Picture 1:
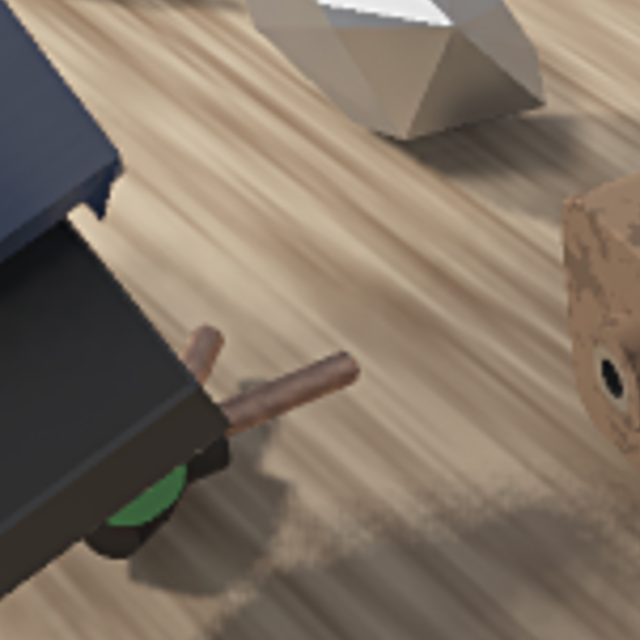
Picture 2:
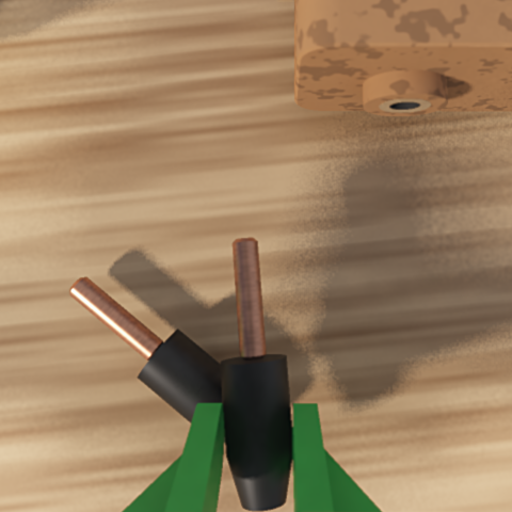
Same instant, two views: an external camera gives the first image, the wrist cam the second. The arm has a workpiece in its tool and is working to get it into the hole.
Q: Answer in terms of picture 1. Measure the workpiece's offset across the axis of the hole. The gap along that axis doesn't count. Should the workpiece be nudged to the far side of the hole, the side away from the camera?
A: No

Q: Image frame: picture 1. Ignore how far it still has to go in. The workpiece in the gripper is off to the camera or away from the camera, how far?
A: Away from the camera, 21.9 mm.

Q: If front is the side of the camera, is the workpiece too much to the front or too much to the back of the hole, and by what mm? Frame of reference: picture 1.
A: Too much to the back, 21.9 mm.

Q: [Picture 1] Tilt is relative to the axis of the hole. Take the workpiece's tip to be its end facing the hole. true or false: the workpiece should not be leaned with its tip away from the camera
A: true

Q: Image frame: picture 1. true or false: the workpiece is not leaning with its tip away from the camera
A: false

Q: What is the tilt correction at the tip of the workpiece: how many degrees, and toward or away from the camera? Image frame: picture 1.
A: 4° toward the camera

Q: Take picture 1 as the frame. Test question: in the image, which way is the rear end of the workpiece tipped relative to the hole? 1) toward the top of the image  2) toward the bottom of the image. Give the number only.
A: 2

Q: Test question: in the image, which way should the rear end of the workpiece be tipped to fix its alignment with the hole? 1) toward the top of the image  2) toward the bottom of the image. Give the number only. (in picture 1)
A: 1

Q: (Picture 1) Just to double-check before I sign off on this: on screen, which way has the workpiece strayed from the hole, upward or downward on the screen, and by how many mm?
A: Upward, 11.6 mm

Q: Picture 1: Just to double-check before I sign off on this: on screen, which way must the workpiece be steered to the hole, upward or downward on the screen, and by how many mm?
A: Downward, 11.6 mm
